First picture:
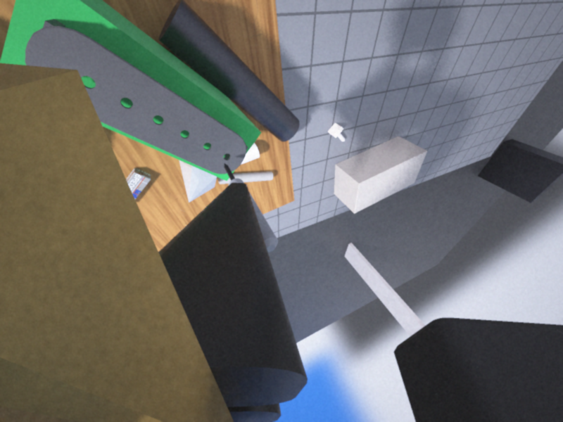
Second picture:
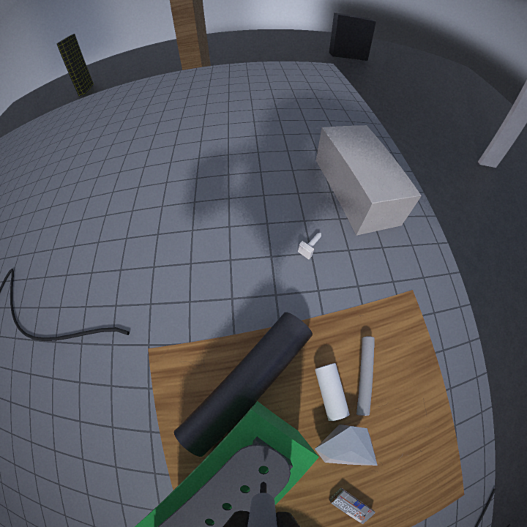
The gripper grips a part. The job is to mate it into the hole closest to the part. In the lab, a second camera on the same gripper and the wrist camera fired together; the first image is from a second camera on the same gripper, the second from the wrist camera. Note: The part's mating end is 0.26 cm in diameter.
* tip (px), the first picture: (224,163)
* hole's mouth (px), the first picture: (227,156)
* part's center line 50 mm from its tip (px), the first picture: (255,220)
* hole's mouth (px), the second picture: (263,470)
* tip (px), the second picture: (263,481)
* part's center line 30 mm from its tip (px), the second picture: (262,511)
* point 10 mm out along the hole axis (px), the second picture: (263,477)
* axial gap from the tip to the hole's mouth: 7 mm
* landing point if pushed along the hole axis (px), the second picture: (263,476)
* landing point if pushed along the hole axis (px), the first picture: (221,157)
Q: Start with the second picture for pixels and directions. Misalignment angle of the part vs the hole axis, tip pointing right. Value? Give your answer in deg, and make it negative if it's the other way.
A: 0
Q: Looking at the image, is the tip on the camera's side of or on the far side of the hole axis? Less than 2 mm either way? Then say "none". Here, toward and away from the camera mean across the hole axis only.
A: far side
